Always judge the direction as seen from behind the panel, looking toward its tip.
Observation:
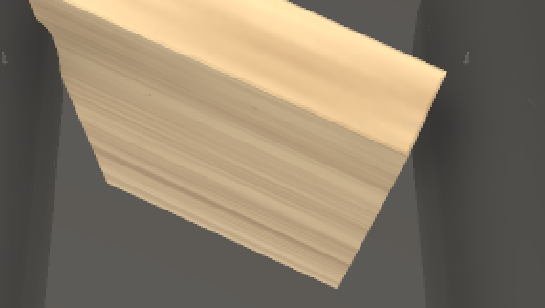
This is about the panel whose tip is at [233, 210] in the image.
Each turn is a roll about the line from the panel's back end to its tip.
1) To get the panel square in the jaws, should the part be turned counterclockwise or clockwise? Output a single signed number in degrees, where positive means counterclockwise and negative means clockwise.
25
